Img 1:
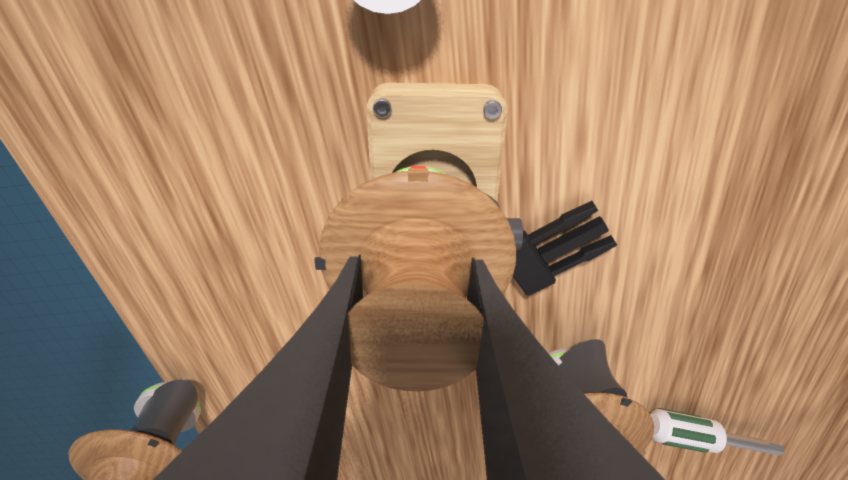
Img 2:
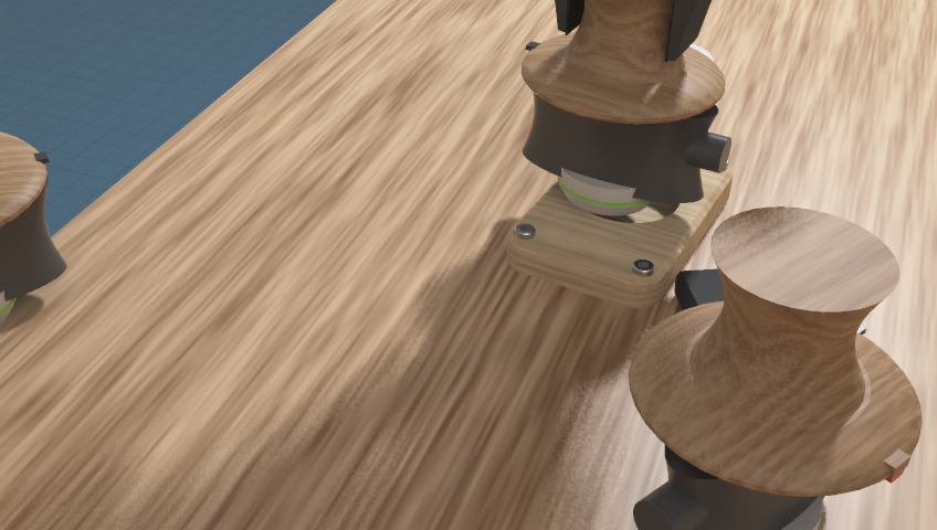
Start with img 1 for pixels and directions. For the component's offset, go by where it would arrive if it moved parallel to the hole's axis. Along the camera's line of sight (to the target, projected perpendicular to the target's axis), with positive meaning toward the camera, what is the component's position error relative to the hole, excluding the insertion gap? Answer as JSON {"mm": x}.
{"mm": -3.5}

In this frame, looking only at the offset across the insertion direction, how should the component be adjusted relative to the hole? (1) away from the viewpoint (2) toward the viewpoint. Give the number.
2

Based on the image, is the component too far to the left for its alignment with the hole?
Yes

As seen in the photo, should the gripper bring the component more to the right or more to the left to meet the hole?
It should bring it more to the right.

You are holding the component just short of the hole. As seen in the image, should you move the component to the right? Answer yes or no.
Yes
